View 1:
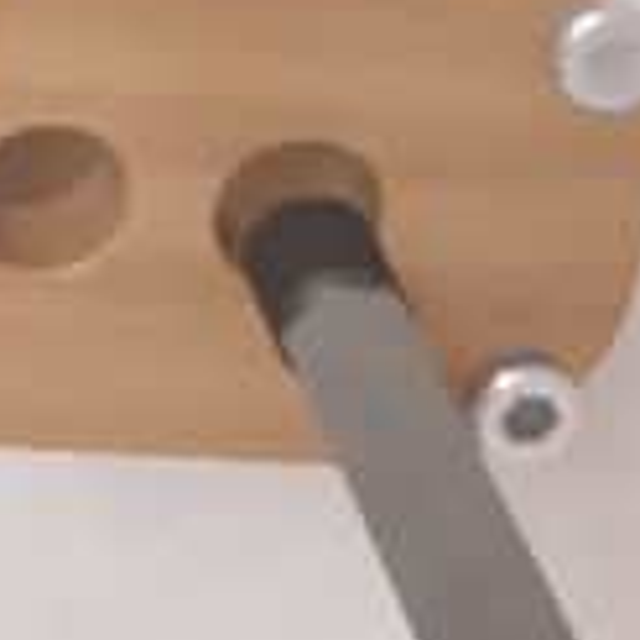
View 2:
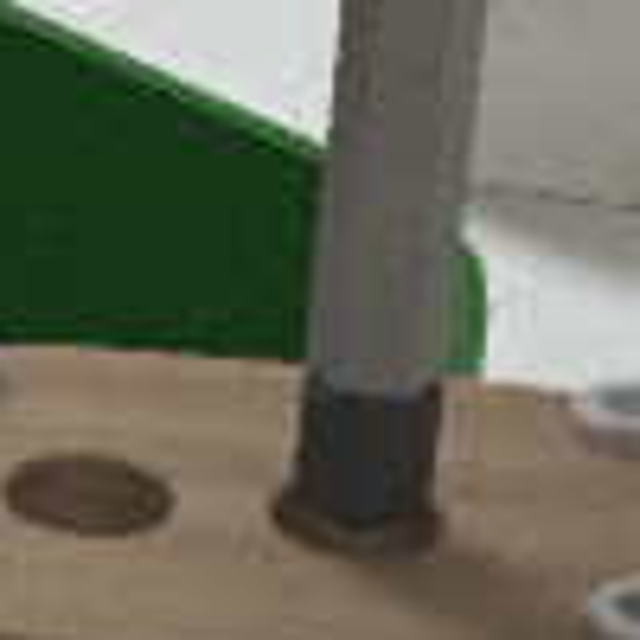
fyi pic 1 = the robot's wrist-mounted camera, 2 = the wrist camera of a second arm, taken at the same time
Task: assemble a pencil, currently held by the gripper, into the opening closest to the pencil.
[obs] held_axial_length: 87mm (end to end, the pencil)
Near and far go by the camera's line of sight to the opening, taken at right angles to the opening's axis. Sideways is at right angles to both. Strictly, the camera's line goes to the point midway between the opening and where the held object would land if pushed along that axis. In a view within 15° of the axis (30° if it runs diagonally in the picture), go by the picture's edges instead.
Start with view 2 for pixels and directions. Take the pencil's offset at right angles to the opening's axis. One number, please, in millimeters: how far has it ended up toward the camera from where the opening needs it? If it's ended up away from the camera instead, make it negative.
+0.9 mm
